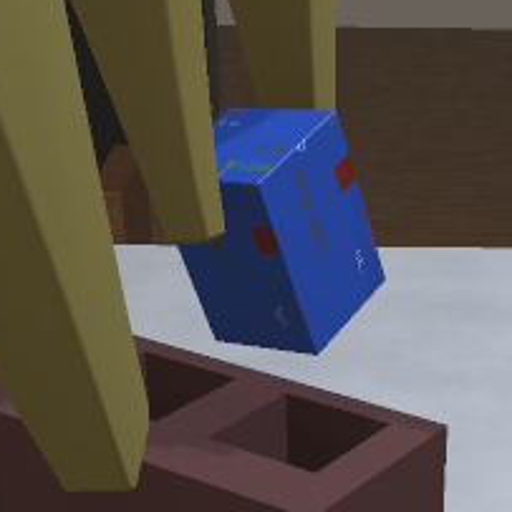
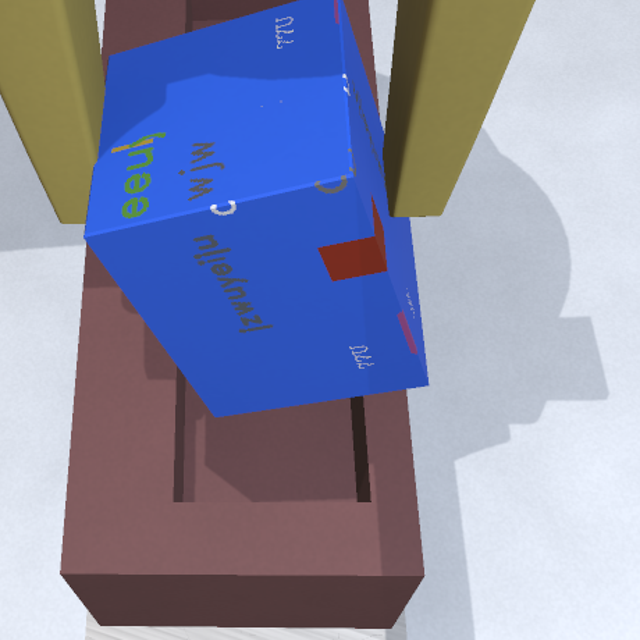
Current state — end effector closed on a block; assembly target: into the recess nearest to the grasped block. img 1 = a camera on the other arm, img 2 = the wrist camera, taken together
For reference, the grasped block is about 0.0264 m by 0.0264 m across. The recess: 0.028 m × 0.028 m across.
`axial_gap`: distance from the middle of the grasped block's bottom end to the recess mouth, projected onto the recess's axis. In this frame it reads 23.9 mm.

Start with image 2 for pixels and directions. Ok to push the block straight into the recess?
No. Tilt the block's tail end 18° right and 6° toward the camera, pivoting on its bottom. Move the block 5 mm left and 4 mm toward the camera. Then push it straight in.
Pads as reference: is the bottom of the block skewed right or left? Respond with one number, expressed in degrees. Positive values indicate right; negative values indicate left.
18
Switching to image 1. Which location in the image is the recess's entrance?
[299, 430]
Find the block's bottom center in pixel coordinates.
[300, 311]
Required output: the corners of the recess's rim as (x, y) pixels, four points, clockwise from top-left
[206, 438], [286, 392], [391, 423], [315, 473]
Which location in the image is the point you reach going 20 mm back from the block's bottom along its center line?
[271, 225]
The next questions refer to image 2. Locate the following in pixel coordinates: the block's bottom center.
[315, 313]
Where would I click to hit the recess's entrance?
[269, 410]
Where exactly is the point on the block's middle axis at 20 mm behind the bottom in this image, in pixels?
[268, 216]
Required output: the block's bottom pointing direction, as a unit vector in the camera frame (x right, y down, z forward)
[0.37, 0.55, 0.74]
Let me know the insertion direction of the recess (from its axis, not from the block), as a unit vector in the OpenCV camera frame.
[0.08, 0.48, 0.88]
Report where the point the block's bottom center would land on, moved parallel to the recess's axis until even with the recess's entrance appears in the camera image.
[307, 388]
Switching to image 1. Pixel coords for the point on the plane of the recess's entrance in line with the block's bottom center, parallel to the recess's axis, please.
[302, 417]
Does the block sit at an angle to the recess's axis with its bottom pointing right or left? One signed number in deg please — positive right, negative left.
16
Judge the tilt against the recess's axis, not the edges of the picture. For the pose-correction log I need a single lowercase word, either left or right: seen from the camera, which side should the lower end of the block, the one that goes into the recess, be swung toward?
left
